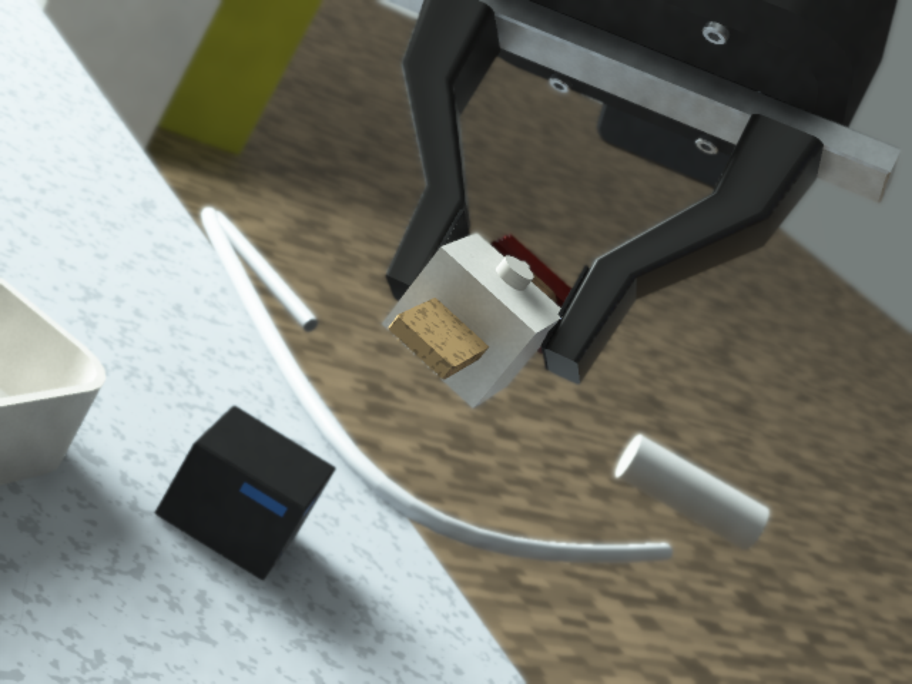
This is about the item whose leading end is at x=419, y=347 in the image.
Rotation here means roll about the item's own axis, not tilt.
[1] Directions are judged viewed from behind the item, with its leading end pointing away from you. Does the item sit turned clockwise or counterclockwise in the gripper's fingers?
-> counterclockwise
